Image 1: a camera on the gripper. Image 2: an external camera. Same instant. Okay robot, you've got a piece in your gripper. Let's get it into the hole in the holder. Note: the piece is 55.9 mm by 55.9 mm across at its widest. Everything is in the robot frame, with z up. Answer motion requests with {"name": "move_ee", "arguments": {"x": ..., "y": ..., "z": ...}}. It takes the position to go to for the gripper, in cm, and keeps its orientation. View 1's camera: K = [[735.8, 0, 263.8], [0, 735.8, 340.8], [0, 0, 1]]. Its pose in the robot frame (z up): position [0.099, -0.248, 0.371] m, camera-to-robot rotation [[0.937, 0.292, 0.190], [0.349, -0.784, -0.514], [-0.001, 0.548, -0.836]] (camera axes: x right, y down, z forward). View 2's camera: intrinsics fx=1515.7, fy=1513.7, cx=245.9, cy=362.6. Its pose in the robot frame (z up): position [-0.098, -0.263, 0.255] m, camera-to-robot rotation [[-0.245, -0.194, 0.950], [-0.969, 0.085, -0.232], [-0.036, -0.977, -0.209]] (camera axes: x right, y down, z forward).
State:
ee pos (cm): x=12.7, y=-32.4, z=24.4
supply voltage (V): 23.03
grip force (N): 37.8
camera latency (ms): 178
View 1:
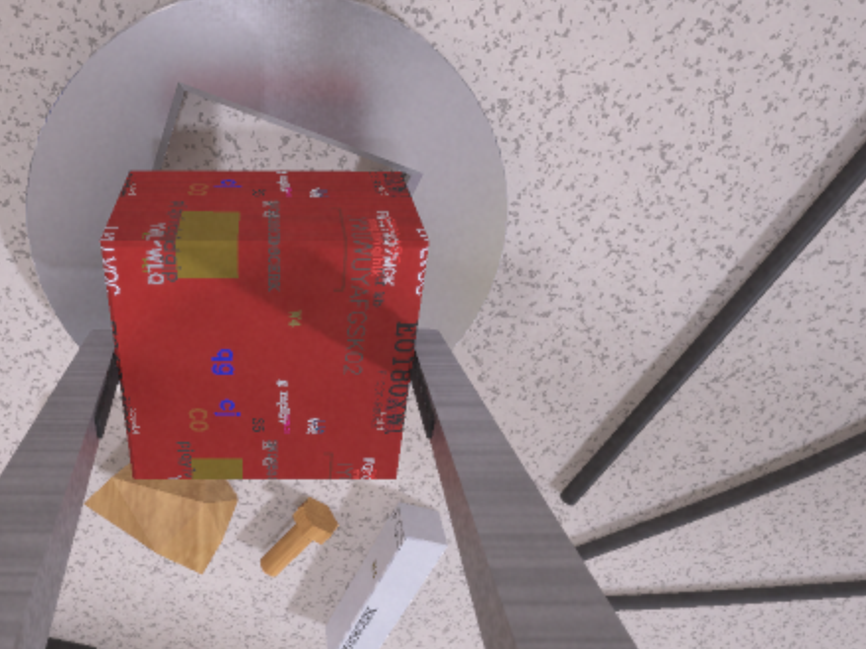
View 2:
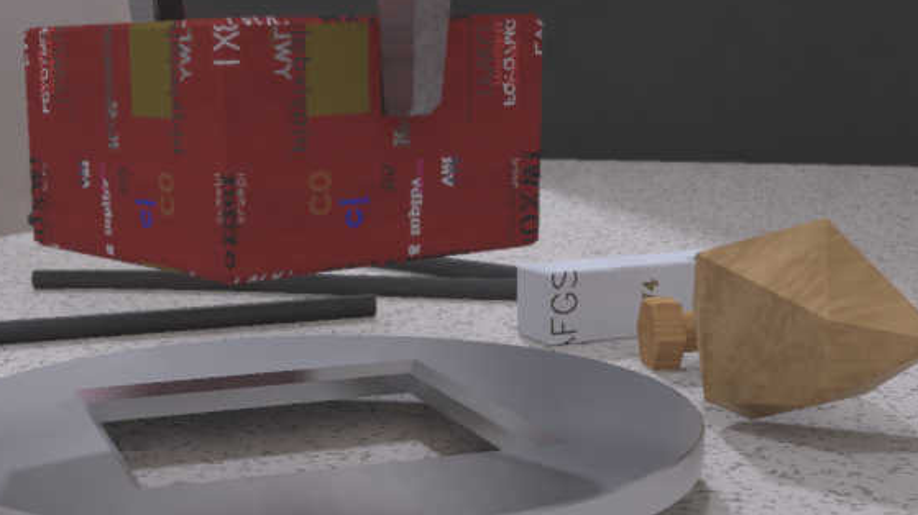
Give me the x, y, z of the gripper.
x=12.7, y=-32.4, z=24.4
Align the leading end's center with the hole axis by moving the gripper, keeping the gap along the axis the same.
{"name": "move_ee", "arguments": {"x": 12.6, "y": -32.6, "z": 24.4}}
